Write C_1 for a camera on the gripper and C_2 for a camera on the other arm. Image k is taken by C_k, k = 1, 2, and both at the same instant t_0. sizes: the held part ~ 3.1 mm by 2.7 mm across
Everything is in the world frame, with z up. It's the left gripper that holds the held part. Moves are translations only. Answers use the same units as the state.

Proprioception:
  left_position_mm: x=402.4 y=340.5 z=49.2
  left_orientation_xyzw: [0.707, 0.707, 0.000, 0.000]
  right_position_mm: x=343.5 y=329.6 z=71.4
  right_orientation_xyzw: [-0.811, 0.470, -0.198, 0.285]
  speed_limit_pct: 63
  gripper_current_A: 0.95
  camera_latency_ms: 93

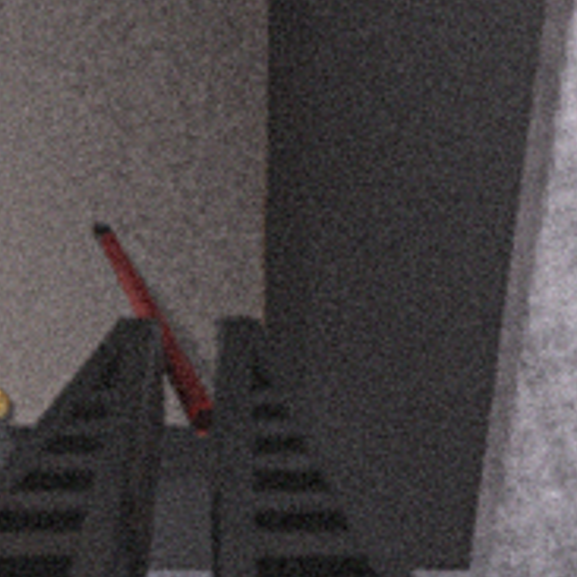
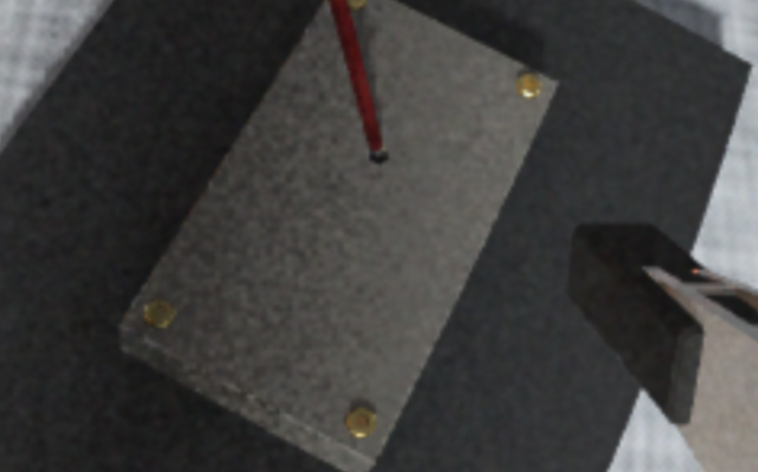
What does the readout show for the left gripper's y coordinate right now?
340.5

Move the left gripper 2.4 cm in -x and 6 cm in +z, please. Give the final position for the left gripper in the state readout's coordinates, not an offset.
x=378.4 y=340.5 z=109.2
